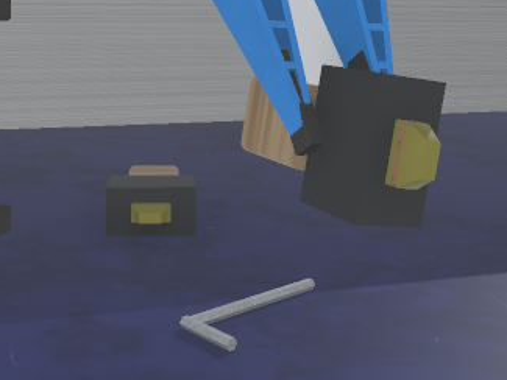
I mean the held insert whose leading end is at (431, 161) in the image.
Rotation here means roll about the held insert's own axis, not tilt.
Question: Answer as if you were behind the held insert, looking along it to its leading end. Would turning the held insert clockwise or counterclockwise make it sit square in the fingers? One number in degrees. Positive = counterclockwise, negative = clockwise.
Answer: -7
